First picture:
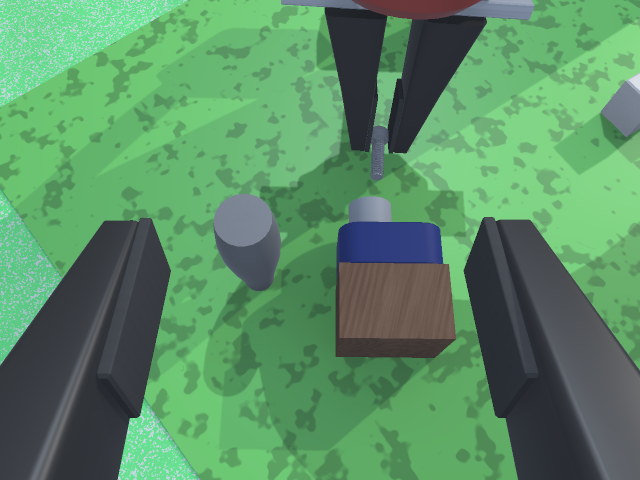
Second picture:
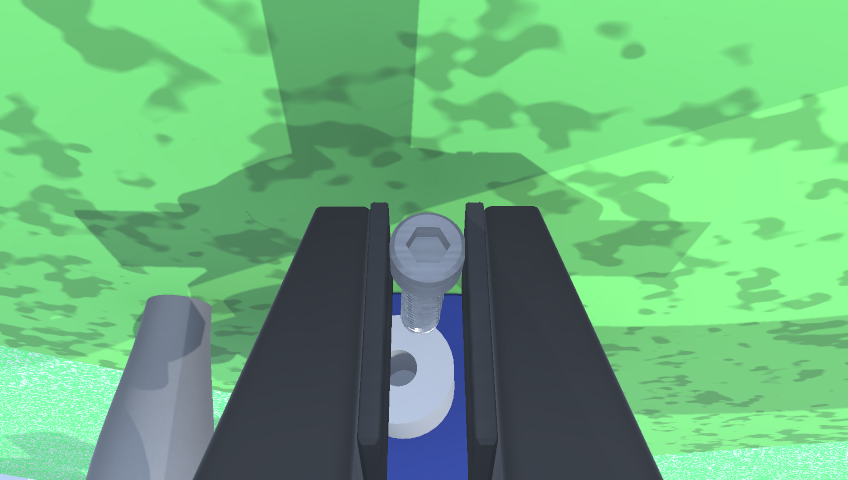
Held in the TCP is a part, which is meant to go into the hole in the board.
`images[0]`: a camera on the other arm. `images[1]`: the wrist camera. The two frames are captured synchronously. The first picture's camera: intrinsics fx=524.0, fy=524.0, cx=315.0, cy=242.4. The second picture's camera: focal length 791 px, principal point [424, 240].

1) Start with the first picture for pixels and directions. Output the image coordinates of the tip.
[376, 177]

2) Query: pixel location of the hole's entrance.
[369, 206]

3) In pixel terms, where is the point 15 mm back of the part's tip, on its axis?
[378, 150]

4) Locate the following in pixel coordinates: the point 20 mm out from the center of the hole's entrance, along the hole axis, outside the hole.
[368, 167]

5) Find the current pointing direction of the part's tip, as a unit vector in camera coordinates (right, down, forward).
[-0.09, 0.90, -0.42]

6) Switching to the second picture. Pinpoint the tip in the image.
[420, 316]

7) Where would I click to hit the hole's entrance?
[398, 367]

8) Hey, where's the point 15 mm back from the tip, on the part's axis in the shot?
[424, 279]

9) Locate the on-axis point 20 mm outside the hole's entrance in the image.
[389, 334]

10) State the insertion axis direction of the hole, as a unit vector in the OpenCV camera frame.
[0.04, 0.39, 0.92]

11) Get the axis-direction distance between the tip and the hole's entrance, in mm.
17.0

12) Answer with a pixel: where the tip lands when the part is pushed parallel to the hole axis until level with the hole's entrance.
[424, 346]

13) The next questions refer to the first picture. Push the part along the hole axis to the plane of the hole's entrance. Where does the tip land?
[378, 210]

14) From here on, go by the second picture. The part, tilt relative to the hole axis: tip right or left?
Left

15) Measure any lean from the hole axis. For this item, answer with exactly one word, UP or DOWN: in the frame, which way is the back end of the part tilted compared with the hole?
UP

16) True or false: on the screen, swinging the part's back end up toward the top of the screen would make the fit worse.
True

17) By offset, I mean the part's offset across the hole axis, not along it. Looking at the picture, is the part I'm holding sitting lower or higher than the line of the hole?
higher

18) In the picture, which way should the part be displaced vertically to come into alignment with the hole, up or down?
Down

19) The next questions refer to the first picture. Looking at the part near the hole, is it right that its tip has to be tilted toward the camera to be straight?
No

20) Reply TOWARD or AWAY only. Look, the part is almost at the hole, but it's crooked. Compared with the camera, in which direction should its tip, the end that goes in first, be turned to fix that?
AWAY
